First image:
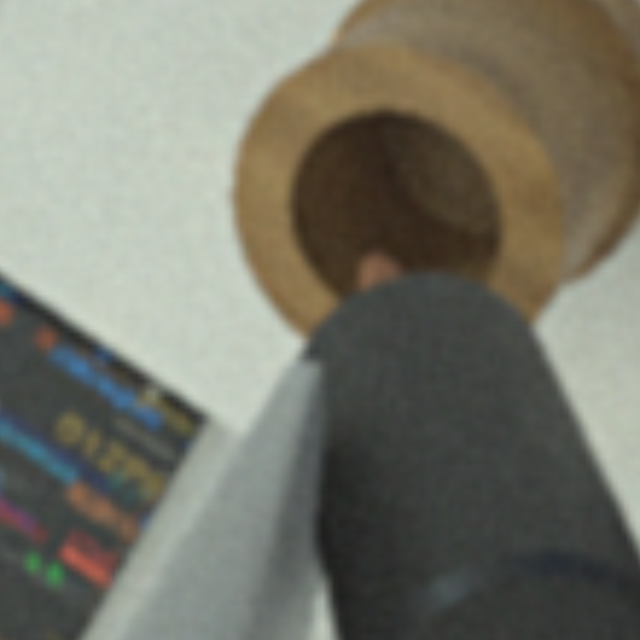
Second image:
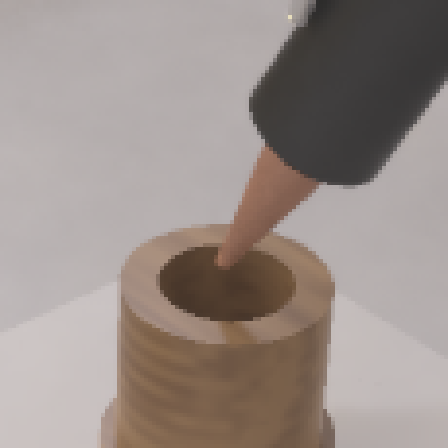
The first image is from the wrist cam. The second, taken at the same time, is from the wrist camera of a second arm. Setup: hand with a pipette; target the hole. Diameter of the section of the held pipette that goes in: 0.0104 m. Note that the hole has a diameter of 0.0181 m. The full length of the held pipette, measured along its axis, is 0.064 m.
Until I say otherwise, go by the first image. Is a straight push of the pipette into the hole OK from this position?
Not yet. Swing the pipette's tail end 26° to the left, pivoting on its tip. Then slide it straight in.

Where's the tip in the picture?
(376, 266)

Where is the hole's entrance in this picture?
(394, 219)

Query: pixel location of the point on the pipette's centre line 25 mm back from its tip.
(421, 399)

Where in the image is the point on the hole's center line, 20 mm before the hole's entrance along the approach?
(305, 307)

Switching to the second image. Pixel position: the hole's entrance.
(227, 281)

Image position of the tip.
(223, 263)

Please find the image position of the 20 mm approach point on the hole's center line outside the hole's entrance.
(234, 150)

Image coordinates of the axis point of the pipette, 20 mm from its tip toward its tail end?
(297, 158)

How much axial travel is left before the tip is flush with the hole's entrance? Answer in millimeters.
4 mm

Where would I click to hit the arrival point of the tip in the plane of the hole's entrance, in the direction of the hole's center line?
(221, 291)

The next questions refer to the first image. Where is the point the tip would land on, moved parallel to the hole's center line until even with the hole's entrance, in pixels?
(394, 248)

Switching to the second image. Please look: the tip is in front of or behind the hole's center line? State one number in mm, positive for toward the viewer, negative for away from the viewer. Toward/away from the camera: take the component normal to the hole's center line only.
2
